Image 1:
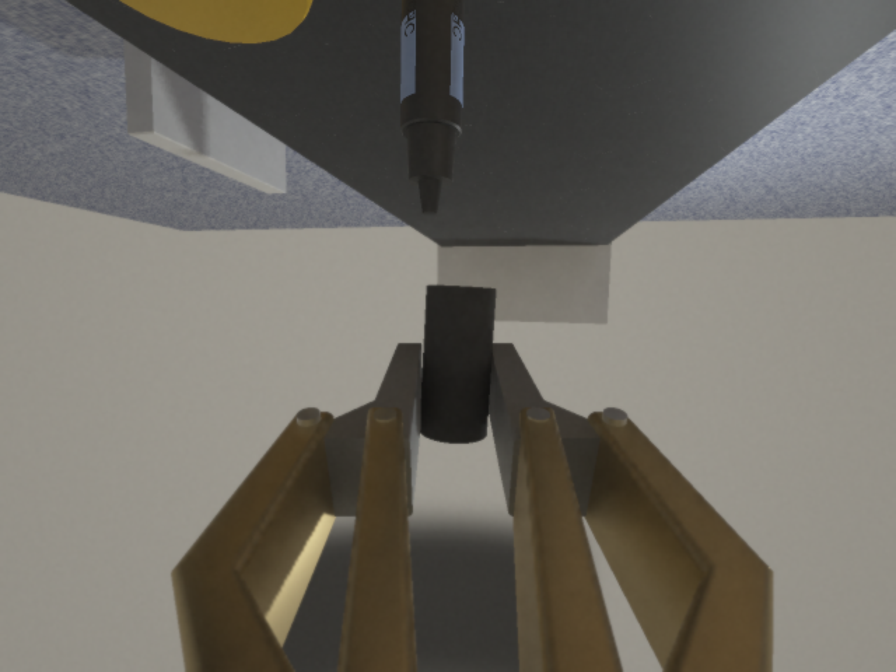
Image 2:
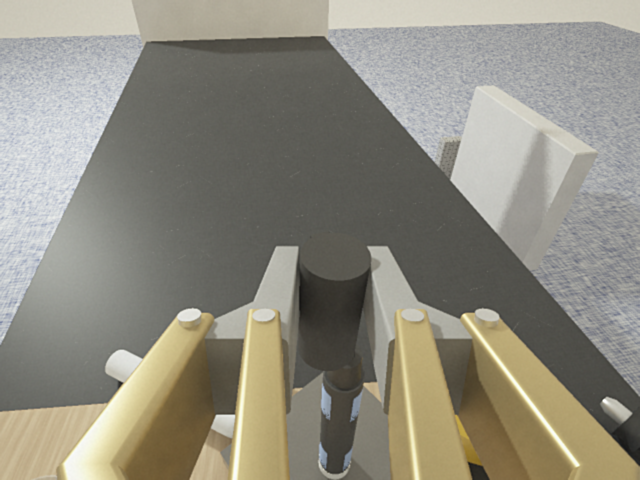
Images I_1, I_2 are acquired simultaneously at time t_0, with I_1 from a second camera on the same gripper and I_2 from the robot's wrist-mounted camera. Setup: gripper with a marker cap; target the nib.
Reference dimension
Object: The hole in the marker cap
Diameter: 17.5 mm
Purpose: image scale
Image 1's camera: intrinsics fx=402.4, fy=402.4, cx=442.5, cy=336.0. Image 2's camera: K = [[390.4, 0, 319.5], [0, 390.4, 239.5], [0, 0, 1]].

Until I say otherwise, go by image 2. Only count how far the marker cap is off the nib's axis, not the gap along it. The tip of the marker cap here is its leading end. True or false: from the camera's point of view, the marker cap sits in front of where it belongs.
True
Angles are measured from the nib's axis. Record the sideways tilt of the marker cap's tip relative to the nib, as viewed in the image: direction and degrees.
Left, 2°
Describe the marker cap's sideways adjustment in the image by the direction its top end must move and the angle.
Left, 2°
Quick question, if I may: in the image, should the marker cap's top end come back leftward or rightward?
It should come back 2° leftward.
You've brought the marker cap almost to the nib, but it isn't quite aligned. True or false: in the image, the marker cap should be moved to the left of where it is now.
False
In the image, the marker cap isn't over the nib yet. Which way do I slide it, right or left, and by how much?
Right, 8 mm
